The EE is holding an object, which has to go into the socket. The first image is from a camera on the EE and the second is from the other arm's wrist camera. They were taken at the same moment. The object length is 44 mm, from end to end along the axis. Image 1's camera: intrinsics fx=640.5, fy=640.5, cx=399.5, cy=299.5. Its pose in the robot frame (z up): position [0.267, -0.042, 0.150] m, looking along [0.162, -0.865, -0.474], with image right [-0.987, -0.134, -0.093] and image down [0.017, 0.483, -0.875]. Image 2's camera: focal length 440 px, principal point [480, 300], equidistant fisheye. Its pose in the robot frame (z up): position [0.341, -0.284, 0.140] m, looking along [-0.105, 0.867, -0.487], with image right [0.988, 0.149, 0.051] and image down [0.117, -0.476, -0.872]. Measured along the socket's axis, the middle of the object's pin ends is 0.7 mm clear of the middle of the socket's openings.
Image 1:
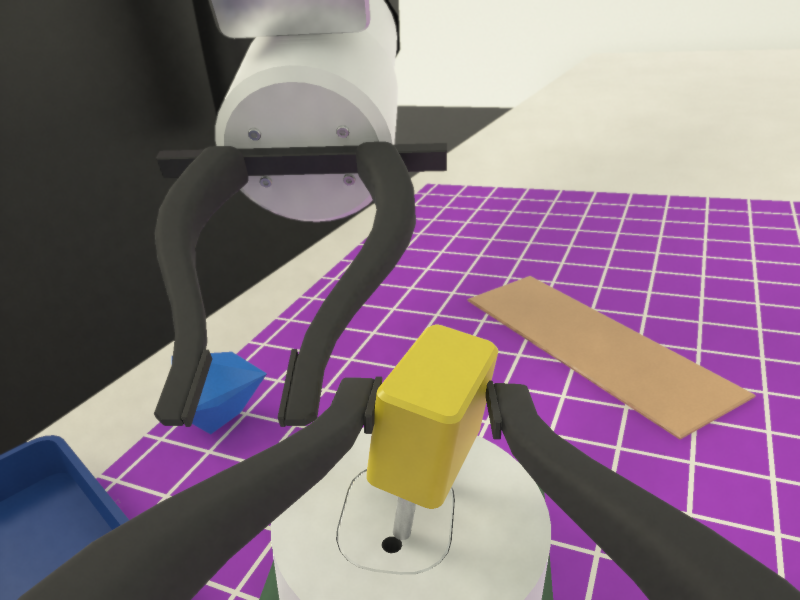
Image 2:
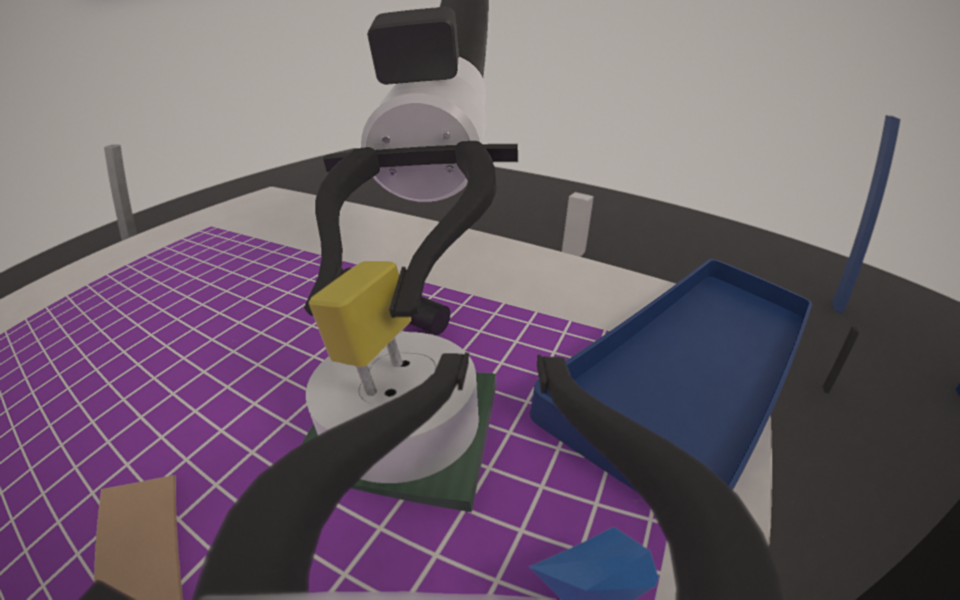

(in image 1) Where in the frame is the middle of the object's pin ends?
[416, 507]
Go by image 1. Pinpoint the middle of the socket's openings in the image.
[397, 513]
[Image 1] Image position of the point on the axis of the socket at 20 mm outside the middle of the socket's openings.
[397, 453]
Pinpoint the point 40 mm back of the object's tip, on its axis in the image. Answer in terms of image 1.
[439, 380]
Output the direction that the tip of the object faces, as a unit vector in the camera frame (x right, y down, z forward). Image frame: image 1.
[-0.12, 0.86, 0.49]
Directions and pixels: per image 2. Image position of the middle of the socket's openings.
[397, 377]
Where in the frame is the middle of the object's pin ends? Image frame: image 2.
[385, 378]
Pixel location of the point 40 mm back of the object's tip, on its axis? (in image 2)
[356, 289]
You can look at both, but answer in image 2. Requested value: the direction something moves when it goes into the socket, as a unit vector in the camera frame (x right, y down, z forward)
[0.04, 0.88, 0.48]
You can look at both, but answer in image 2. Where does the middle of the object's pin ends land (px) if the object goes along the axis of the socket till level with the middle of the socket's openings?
[385, 379]
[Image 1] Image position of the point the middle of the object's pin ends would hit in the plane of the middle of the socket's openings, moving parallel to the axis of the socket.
[416, 509]
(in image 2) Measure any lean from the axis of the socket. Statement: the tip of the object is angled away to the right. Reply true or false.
true
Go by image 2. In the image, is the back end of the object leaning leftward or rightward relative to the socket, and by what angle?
Leftward, 6°
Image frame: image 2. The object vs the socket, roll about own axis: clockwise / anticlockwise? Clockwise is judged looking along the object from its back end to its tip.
clockwise
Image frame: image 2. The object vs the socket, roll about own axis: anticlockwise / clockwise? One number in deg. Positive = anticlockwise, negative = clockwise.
-16
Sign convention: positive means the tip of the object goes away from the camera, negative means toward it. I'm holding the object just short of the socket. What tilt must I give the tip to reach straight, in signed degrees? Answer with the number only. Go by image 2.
3
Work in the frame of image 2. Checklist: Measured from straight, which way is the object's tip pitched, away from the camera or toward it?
The tip is pitched 3° toward the camera.
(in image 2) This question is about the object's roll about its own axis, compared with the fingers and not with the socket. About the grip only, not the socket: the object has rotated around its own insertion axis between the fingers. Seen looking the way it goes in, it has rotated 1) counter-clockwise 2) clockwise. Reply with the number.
2
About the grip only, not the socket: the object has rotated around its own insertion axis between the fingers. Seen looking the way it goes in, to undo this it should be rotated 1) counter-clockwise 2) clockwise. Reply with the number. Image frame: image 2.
1
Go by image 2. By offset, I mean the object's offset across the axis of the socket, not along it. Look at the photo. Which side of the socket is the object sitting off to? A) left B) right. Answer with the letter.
A
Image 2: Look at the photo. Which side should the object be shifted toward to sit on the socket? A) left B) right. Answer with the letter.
B
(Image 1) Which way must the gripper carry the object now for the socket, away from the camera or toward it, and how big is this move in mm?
Toward the camera, 1.6 mm.
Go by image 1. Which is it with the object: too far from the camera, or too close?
Too far from the camera, 1.6 mm.
